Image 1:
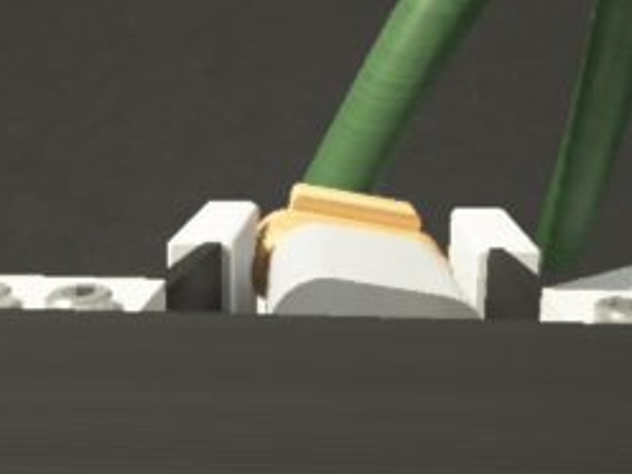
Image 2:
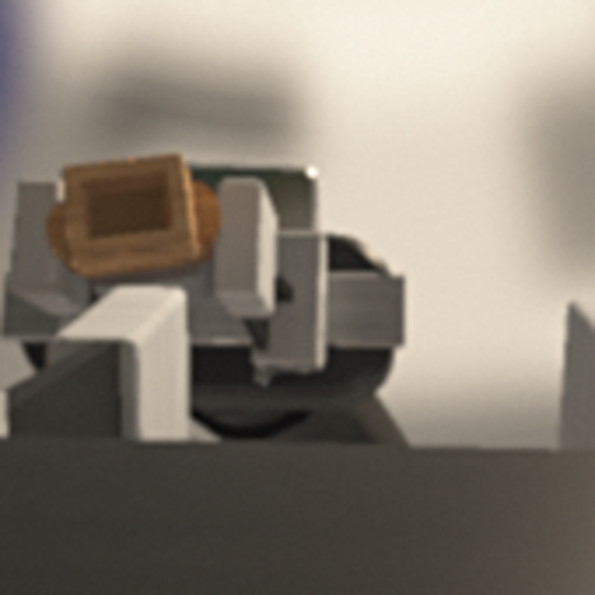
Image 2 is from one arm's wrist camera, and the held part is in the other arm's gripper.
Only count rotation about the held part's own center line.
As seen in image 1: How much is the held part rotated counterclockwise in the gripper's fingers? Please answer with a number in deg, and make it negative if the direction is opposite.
-10
